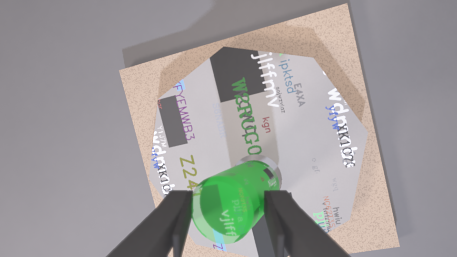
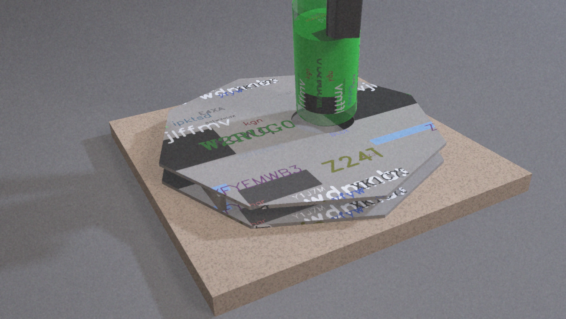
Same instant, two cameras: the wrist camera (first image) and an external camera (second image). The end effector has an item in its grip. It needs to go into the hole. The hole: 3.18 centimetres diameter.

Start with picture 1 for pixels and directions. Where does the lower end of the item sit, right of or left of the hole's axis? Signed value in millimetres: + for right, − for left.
+0.6
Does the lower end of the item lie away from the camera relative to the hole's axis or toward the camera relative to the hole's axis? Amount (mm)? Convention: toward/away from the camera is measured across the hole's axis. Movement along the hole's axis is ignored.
Away, 1.7 mm
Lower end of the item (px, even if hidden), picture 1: (255, 184)
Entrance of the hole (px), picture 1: (256, 179)
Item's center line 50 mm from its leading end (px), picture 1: (226, 205)
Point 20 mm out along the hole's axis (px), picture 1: (253, 188)
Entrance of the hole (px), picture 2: (322, 118)
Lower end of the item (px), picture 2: (326, 110)
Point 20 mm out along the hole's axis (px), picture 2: (323, 80)
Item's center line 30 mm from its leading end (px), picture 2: (326, 57)
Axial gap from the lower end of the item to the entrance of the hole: 4.2 mm
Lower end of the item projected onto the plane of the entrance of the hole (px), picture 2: (326, 117)
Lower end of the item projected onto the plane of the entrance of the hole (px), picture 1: (256, 182)
